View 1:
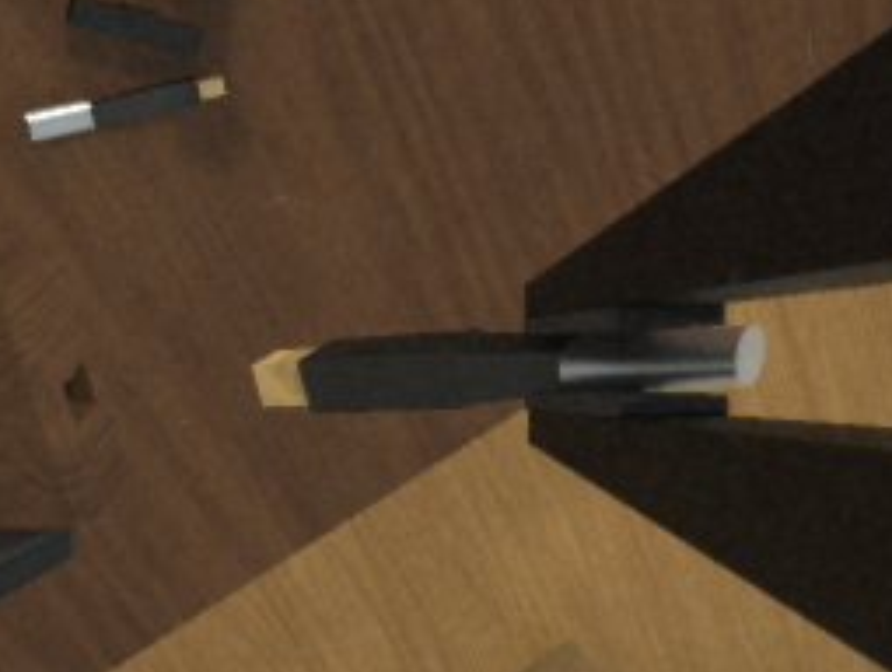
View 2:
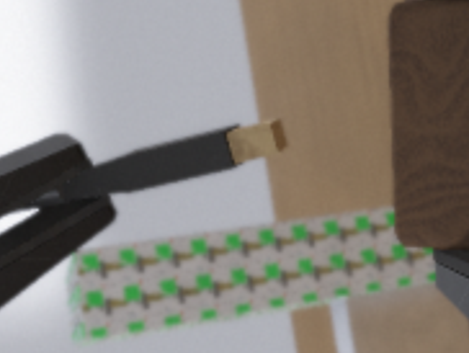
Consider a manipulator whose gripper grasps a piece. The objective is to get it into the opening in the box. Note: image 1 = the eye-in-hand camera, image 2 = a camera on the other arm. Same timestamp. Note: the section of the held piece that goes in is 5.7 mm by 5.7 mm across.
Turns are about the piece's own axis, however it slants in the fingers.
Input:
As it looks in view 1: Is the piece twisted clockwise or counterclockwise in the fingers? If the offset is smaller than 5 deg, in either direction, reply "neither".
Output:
Counterclockwise

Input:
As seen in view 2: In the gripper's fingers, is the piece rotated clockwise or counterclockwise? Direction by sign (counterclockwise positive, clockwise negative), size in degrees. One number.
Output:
-20

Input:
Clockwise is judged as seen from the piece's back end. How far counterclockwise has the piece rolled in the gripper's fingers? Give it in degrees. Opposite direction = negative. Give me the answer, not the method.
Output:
20
